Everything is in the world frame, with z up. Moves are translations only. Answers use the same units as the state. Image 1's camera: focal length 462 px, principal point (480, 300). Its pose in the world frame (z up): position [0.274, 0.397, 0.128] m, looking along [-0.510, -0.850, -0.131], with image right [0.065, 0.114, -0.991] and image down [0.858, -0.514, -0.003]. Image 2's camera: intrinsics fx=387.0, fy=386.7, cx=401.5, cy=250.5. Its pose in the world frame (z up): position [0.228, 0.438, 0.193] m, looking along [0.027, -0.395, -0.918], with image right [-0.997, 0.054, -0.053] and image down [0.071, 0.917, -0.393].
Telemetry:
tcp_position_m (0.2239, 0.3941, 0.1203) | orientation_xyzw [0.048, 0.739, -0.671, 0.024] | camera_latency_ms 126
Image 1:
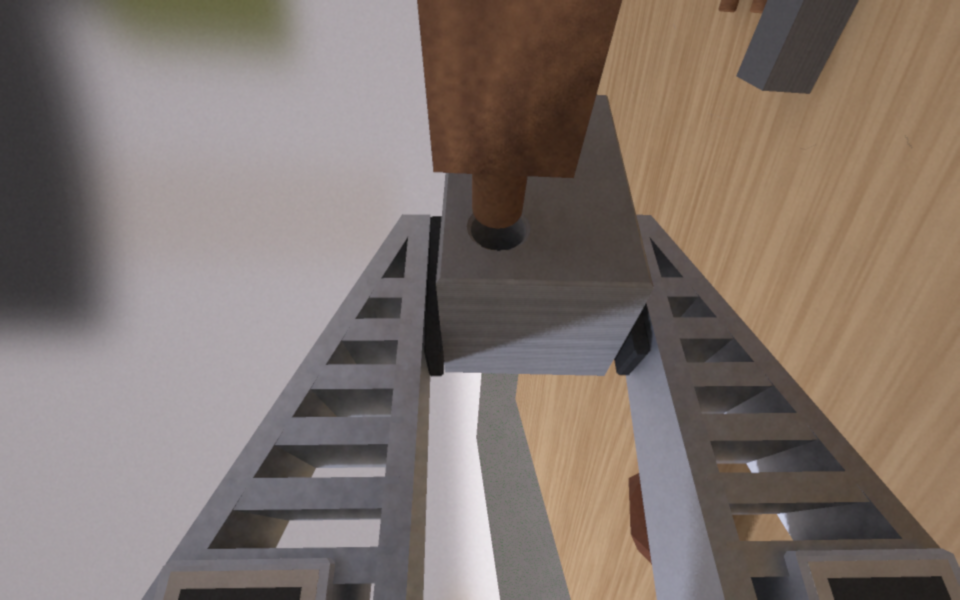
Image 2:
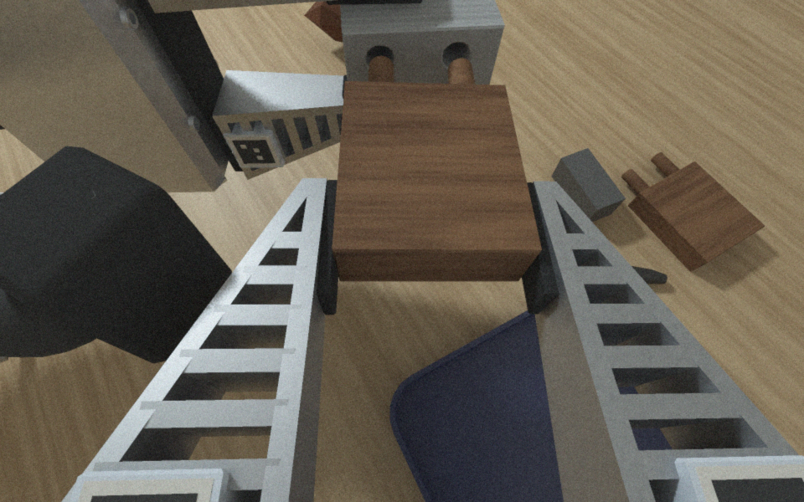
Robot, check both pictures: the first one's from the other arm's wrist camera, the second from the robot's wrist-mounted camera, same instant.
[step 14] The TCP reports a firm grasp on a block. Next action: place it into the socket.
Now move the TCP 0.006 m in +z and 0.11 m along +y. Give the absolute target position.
(0.2239, 0.5041, 0.1263)

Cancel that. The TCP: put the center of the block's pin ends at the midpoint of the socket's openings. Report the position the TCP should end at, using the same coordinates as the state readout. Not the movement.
(0.2242, 0.3903, 0.1198)
